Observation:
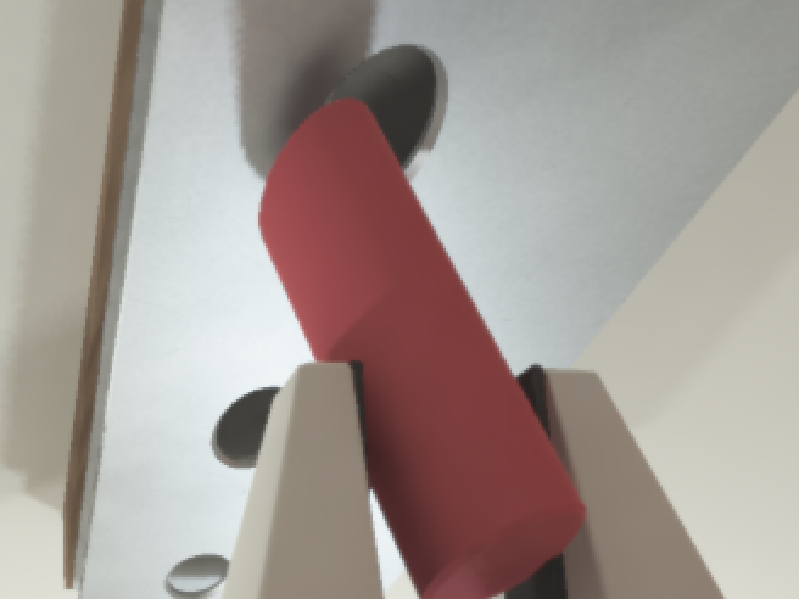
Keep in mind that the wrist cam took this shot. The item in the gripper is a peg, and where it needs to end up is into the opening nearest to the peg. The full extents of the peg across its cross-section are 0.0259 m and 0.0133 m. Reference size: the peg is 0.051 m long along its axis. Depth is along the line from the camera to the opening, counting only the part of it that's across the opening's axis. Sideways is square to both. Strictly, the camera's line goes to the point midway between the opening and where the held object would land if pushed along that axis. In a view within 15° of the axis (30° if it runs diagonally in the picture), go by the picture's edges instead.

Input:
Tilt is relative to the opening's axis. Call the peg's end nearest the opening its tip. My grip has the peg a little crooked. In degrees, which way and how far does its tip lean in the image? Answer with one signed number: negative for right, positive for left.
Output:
11.2°
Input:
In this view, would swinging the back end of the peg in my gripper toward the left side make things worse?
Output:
No
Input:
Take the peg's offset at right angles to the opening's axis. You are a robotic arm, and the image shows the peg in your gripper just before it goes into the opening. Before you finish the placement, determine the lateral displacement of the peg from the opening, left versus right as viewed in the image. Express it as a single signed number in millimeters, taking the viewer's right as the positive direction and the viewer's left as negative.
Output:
-7.4 mm
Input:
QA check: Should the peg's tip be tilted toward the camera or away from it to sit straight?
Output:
The tip should be tilted 5.9° away from the camera.
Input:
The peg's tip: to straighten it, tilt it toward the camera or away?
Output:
Away, by 5.9°.
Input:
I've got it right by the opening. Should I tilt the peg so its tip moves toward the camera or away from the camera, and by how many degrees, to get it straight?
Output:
Tip away from the camera, 5.9°
